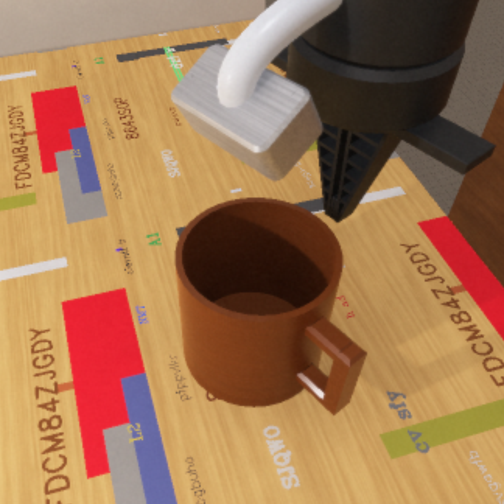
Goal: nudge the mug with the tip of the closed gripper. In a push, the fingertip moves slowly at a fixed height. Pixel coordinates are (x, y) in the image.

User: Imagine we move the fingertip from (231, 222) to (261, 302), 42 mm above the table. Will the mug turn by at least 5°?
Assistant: No.
